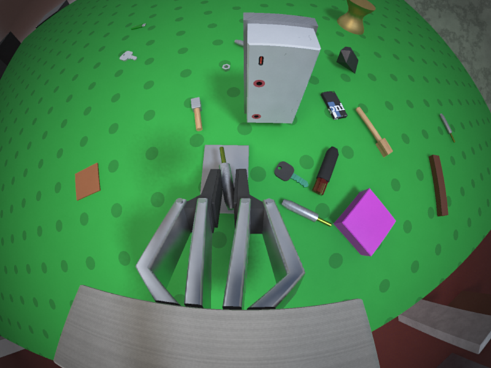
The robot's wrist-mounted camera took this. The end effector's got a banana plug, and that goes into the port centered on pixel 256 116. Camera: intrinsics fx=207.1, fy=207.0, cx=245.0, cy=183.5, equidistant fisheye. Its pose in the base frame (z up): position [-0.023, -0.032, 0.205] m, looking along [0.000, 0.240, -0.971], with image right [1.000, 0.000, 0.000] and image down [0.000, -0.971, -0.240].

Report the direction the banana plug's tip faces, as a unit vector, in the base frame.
[-0.19, 0.98, -0.11]
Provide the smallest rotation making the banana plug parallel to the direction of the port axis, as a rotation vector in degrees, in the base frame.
[6, 0, -11]
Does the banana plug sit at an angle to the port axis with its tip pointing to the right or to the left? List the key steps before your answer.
Tip at (221, 147)
50 mm back along its center line: (230, 201)
If it were straight, that would be at (219, 204)
The difference has a component of 11.5 px to the right
At about 1.25 px/mm, that's 11.5 / 1.25 = 9.2 mm
Its rear end leans asin(9.2 / 50) = 11° that way, so its tip points to the left
=> left
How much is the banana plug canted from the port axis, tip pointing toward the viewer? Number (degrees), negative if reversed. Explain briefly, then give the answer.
If it were straight, the banana plug would be seen about 66° from end-on
It's seen about 59° from end-on
Its rear end leans 66 - 59 = 7° toward the viewer, so its tip points away from the viewer
=> -7
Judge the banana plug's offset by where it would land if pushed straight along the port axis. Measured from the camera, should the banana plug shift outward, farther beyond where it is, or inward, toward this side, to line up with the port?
Outward
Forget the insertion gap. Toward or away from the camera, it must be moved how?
Away from the camera
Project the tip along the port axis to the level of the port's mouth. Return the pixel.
(223, 114)
